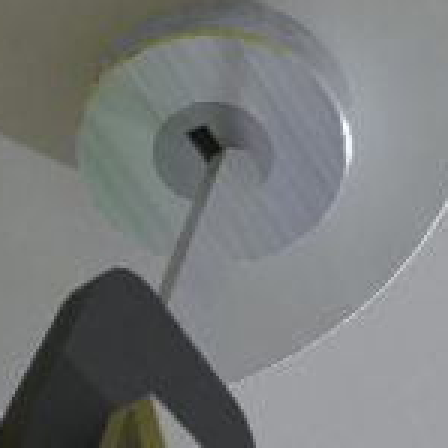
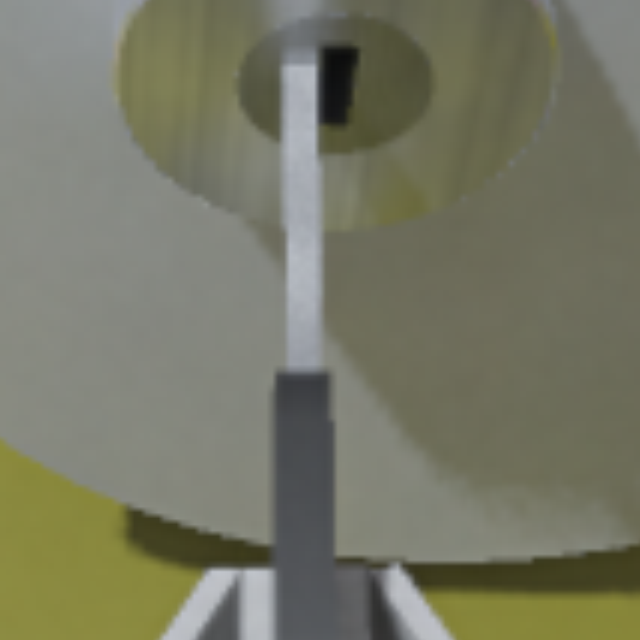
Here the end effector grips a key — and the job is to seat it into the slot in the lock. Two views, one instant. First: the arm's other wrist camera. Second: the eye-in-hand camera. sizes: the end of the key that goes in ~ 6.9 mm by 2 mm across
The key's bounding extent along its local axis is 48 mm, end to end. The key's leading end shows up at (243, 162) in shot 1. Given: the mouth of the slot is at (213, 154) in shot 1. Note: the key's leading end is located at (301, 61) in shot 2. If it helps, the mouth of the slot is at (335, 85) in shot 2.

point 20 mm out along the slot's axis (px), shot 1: (178, 305)
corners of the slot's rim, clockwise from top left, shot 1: (185, 133), (206, 123), (241, 175), (220, 185)
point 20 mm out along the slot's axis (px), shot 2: (344, 324)
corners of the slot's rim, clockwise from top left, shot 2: (321, 43), (360, 45), (348, 126), (310, 124)
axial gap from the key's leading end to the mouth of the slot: 0.3 mm
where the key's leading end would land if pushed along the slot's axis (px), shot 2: (301, 58)
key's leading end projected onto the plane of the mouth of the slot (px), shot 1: (244, 161)
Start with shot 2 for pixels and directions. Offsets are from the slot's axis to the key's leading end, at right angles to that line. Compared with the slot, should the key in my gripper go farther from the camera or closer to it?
It should go farther from the camera.
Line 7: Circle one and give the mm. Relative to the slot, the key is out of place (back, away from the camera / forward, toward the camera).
Forward, toward the camera, 2.5 mm
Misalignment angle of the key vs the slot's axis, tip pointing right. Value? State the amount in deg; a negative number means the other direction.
0.6
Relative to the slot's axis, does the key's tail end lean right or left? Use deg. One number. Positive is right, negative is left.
-0.6
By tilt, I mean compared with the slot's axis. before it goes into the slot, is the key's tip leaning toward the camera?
yes
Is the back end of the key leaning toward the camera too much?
No
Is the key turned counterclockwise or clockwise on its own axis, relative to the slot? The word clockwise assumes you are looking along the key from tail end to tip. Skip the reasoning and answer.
counterclockwise
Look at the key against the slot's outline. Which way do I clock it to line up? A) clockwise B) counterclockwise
A
